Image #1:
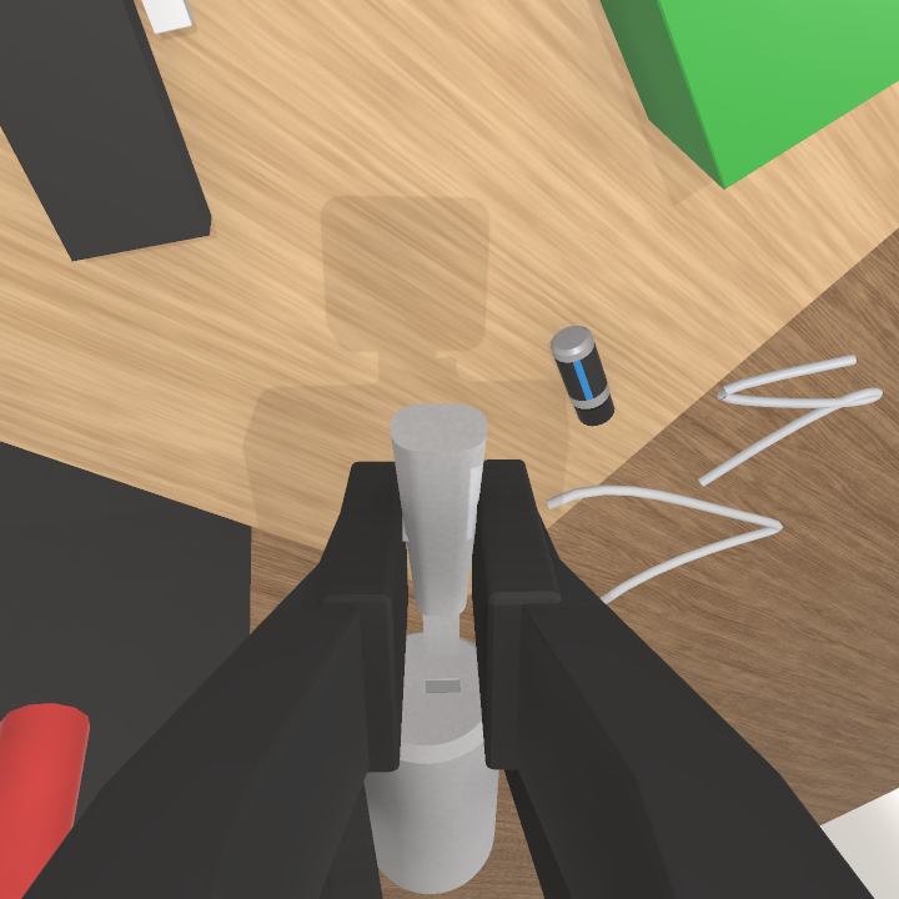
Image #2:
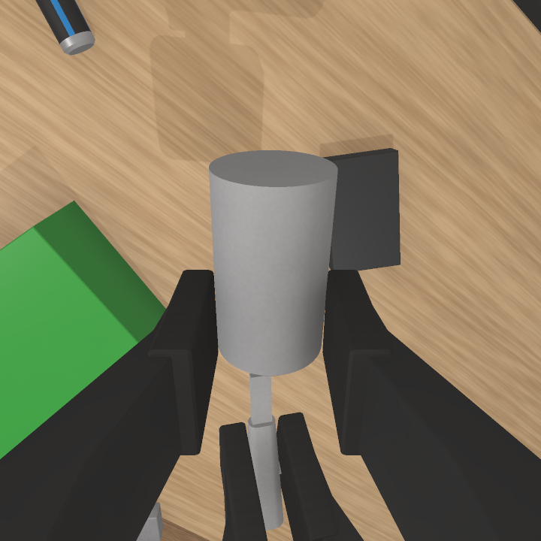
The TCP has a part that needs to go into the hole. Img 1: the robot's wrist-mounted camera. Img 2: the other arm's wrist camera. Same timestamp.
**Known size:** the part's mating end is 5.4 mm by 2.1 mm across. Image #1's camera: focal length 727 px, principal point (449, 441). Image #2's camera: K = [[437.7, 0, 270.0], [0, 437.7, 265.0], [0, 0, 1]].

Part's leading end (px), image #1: (441, 650)
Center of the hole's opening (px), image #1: (442, 685)
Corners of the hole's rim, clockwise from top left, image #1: (425, 679), (458, 679), (459, 691), (425, 691)
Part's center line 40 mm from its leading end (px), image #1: (439, 484)
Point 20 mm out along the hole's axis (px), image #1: (441, 602)
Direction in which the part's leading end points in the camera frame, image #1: [0.00, 0.70, 0.71]
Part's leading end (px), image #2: (259, 374)
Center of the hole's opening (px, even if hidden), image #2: (260, 346)
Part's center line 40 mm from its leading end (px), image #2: (264, 493)
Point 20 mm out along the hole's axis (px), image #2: (259, 404)
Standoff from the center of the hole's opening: 9 mm
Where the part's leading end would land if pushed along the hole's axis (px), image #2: (260, 346)
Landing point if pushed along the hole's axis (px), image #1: (441, 685)
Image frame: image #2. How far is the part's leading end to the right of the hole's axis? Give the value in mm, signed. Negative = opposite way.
0
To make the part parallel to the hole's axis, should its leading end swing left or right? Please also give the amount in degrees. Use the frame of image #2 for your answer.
Right, 2°
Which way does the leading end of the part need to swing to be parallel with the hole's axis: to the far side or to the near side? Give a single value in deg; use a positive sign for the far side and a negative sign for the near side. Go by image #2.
-10
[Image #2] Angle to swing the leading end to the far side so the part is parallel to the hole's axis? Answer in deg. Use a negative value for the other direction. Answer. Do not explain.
-10
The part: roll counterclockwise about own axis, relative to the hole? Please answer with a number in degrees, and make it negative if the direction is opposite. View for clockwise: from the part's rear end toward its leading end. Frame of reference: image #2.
0
